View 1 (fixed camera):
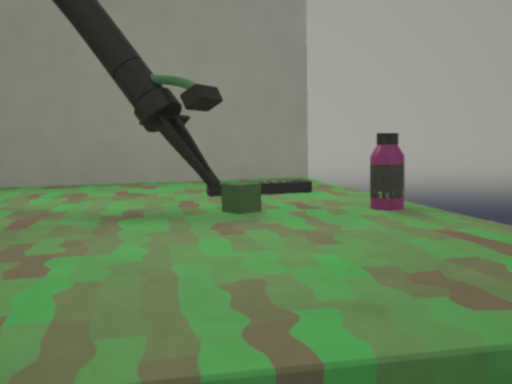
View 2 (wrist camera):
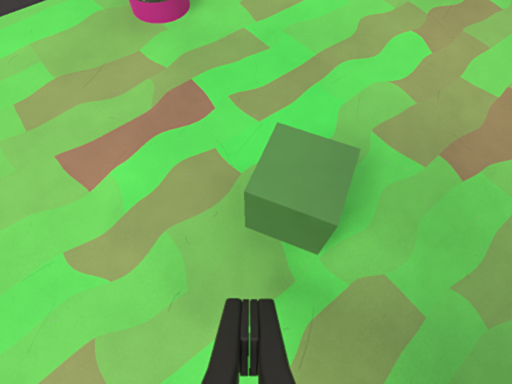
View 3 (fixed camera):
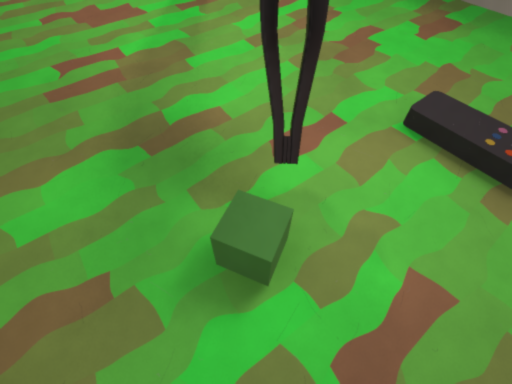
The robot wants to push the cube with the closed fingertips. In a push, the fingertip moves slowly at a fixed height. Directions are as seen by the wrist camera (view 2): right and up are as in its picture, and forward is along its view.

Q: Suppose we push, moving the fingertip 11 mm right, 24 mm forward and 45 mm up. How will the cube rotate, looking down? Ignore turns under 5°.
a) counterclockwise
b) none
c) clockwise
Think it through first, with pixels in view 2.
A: The push goes from [249, 315] to [276, 182].
In view 2, it goes mostly up.
The center of mass is at [298, 191]. Projected to the push's height, it's at [302, 176].
The push's line passes left of the center of mass.
Pushing up, left of the center of mass, turns it clockwise.
Answer: c
